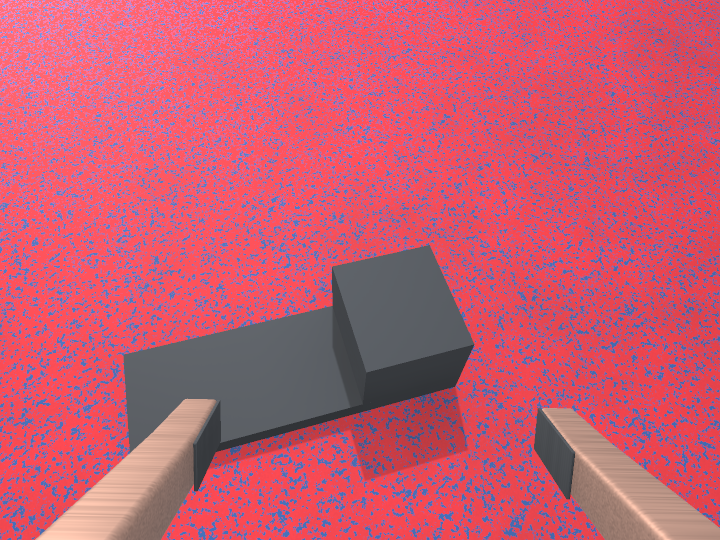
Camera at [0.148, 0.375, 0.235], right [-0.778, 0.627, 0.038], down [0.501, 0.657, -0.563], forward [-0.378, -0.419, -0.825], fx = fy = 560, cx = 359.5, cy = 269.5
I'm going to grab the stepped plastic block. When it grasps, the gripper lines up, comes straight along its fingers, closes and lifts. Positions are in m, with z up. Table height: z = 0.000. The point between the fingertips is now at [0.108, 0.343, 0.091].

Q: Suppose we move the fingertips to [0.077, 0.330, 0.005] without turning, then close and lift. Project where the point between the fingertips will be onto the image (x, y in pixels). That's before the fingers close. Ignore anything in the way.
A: [403, 425]

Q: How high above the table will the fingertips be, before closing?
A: 0.005 m

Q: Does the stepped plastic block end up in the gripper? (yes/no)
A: no

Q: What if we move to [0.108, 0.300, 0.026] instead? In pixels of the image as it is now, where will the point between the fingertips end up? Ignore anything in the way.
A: [297, 395]

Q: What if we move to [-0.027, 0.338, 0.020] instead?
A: [585, 290]
